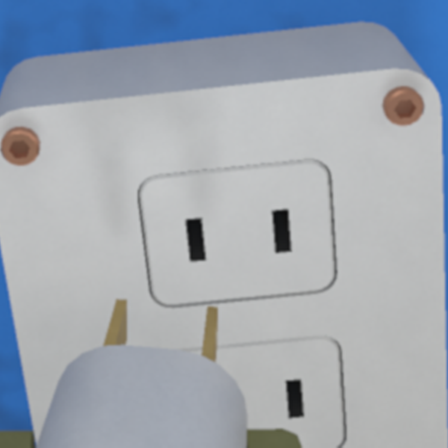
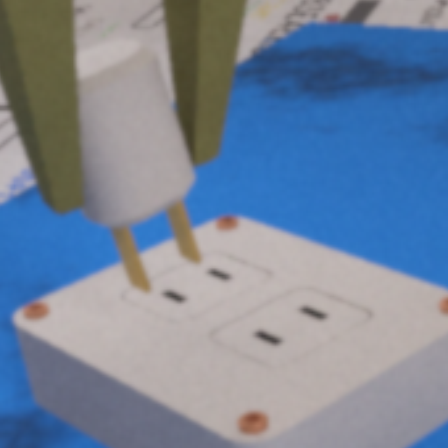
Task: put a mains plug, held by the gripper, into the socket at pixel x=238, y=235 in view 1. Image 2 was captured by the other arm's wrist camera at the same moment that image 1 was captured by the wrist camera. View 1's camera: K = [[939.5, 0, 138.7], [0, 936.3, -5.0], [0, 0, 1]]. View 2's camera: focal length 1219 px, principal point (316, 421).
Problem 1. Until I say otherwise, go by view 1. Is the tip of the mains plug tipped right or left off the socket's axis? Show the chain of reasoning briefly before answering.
Tip at (167, 321)
20 mm back along its center line: (148, 419)
If it were straight, that would be at (172, 425)
The difference has a component of 22.9 px left
At about 8.34 px/mm, that's 22.9 / 8.34 = 2.7 mm
Its rear end leans asin(2.7 / 20) = 8° that way, so its tip points right
Answer: right
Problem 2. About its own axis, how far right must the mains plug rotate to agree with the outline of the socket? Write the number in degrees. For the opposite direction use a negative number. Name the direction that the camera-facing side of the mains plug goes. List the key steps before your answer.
Across its tip, its midline runs from (116, 316) to (217, 325)
Matched to the socket, that would run from (117, 321) to (217, 320)
So it's rolled about 6° right
Answer: -6
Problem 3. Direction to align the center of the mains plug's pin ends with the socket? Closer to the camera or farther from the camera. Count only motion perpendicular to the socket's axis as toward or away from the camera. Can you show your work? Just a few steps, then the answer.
View 1: tip at (167, 321), socket at (238, 235)
View 2: tip at (167, 274), socket at (197, 285)
Let g be the gap along the axis, d the offset away from view 1's camera, and s the offset to the right in view 1
s ≈ -11.7 mm
In view 1 it looks 9.7 mm out along the axis: 0.53 g + 0.84 d + 0.06 s = 9.7
In view 2 it looks 3.1 mm out along the axis: 0.9 g - 0.35 d + 0.26 s = 3.1
Solving: g = 9.3 mm, d = 6.5 mm
Answer: closer
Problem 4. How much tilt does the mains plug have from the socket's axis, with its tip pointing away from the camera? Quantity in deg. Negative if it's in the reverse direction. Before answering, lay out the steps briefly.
Tip at (167, 321)
20 mm back along its center line: (148, 419)
If it were straight, that would be at (172, 425)
The difference has a component of 7.3 px closer to the camera
At about 6.83 px/mm, that's 7.3 / 6.83 = 1.1 mm
Its rear end leans asin(1.1 / 20) = 3° that way, so its tip points farther from the camera
Answer: 3
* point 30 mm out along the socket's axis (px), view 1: (265, 374)
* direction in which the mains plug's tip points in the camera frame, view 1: [0.14, -0.26, 0.96]
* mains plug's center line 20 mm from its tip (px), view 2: (136, 187)
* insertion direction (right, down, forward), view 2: [0.09, 0.83, 0.54]
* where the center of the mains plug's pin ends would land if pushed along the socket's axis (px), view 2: (174, 314)
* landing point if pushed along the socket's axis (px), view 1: (164, 281)
